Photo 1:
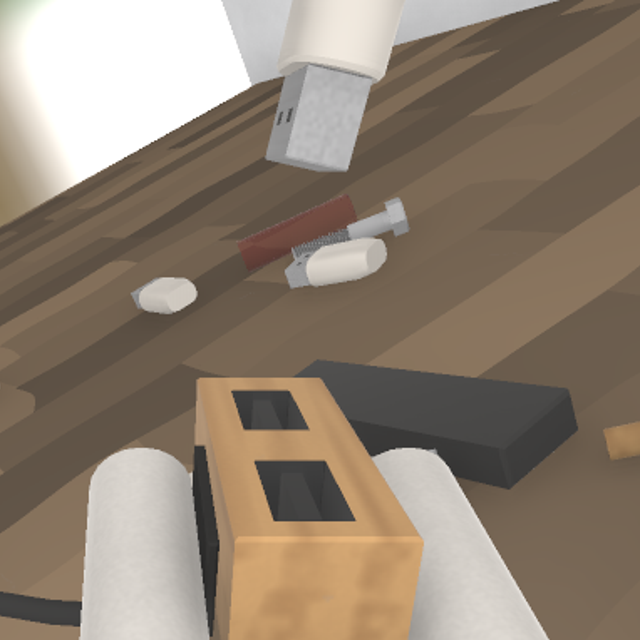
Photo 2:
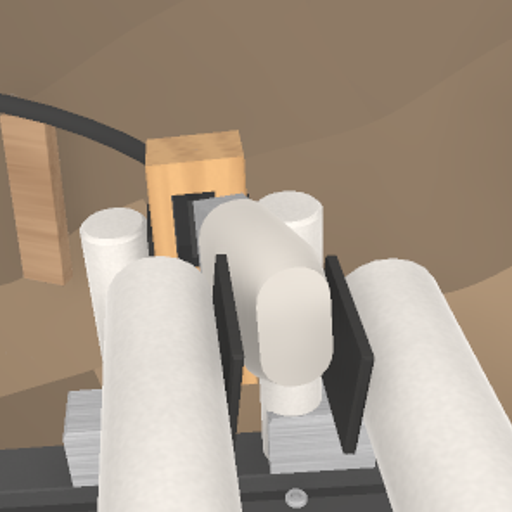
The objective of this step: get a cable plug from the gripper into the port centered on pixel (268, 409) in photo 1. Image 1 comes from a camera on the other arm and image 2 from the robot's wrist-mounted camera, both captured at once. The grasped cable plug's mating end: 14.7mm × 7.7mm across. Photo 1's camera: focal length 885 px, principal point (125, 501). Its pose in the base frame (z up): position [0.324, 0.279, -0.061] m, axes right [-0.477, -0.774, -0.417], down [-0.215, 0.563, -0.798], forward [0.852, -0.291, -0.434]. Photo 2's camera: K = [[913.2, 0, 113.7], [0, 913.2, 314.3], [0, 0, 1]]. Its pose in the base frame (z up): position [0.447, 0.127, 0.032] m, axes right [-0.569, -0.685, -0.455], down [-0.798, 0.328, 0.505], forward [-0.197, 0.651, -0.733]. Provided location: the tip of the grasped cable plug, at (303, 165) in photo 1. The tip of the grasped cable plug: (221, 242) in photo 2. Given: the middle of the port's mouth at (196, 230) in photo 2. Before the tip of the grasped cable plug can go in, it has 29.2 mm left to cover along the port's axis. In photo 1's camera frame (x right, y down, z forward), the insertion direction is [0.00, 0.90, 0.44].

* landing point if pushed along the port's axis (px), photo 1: (285, 384)
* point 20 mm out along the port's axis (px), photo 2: (199, 277)
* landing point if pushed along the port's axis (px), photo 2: (213, 176)
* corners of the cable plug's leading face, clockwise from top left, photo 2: (192, 200), (242, 192), (249, 282), (202, 290)
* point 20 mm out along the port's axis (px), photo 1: (279, 254)

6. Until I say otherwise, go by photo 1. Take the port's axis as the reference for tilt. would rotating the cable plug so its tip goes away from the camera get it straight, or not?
yes

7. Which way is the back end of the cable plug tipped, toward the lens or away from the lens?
Away from the lens

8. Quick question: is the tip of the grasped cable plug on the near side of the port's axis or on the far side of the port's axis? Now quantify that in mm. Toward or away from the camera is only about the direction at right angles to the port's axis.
10.9 mm to the far side

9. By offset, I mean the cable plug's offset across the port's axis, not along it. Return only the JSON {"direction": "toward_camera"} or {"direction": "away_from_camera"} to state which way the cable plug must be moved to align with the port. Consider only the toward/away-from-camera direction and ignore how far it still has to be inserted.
{"direction": "toward_camera"}

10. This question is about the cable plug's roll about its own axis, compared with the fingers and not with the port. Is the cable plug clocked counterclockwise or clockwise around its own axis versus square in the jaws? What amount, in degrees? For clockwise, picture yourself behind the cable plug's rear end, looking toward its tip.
8 deg counterclockwise

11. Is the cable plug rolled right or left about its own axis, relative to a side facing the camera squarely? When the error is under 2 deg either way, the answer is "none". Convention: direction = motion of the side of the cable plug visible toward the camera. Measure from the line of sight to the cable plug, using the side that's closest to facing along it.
right
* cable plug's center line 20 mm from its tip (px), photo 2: (258, 285)

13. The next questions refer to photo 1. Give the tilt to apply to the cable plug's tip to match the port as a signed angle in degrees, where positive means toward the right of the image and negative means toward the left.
+10°

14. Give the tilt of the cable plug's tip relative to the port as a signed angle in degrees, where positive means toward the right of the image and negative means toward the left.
-10°
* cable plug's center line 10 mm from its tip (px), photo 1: (325, 80)
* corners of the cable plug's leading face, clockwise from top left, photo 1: (264, 159), (285, 157), (347, 171), (320, 171)
